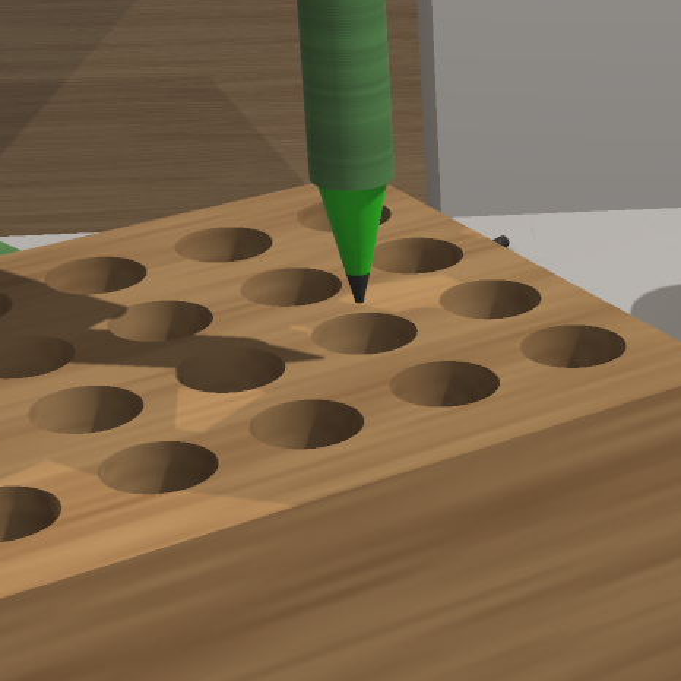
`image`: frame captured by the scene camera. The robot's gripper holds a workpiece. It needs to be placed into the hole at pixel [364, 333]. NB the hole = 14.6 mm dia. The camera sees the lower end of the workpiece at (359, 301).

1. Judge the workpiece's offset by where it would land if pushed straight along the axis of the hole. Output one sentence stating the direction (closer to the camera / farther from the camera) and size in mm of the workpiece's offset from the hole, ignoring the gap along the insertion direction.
The workpiece is 9 mm closer to the camera.

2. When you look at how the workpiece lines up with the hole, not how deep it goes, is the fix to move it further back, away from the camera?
Yes

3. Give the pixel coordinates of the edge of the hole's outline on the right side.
(417, 330)

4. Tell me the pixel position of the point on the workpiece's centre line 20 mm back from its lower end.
(350, 159)

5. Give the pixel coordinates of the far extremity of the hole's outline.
(363, 312)

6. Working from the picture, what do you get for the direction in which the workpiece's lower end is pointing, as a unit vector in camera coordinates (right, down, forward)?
[-0.01, 0.88, 0.47]

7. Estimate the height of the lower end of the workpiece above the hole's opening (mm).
9

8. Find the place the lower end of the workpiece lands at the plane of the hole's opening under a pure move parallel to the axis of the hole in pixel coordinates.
(363, 360)

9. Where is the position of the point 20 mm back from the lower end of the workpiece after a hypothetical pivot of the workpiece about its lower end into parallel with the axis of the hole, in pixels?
(350, 159)

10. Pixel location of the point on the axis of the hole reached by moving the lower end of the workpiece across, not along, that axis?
(361, 276)
